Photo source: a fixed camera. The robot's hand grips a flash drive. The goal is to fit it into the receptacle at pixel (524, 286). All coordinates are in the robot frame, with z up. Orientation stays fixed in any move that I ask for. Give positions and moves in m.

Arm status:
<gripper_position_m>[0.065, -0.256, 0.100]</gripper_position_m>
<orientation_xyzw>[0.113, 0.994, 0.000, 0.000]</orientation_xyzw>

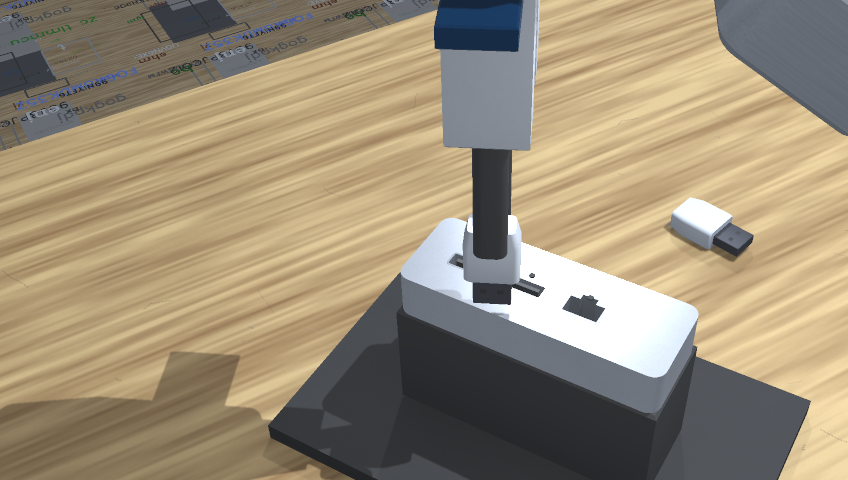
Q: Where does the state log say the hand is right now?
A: [0.065, -0.256, 0.100]

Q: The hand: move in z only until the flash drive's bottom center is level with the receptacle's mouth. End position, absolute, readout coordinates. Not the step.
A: [0.065, -0.256, 0.097]
